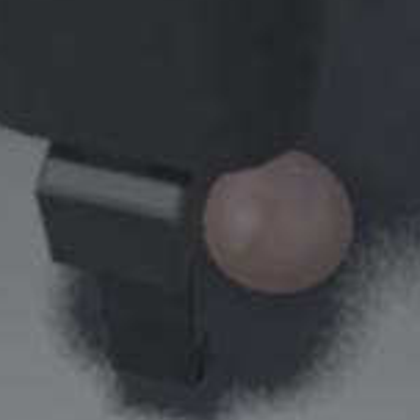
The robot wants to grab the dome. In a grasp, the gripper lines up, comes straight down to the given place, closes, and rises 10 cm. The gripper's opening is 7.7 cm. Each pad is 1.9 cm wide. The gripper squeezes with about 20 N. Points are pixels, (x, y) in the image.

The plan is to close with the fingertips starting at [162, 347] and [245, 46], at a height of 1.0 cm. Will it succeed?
No
